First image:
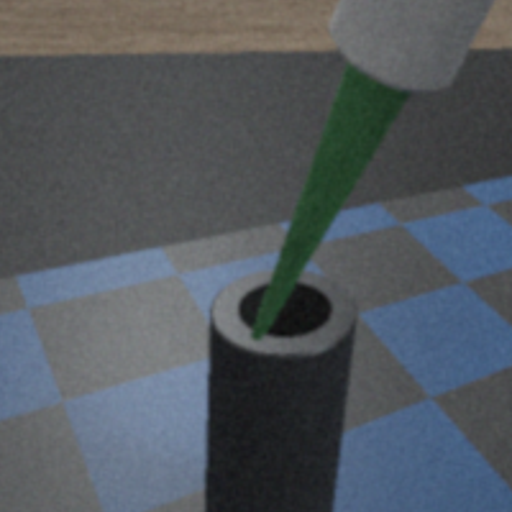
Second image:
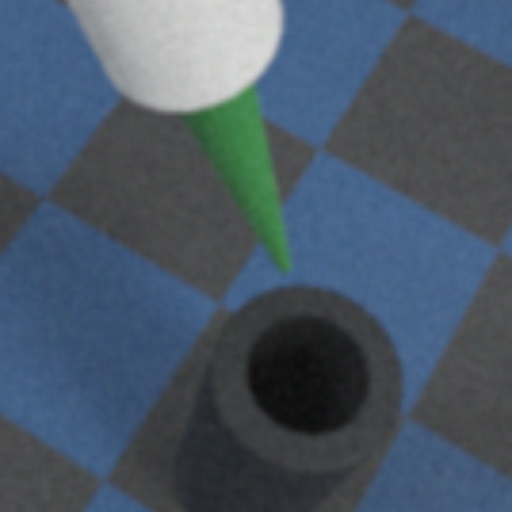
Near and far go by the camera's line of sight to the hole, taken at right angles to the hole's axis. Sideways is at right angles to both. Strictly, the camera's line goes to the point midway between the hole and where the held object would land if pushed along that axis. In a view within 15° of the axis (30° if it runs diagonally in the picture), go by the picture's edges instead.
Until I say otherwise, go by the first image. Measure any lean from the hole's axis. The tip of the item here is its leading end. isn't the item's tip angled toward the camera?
no
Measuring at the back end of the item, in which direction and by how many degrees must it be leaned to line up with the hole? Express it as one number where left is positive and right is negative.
+15°
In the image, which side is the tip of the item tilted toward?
Left
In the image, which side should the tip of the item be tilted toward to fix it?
Right
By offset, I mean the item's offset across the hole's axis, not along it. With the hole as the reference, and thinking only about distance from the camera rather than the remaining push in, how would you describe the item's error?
Closer to the camera than the target
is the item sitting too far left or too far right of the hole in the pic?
too far left
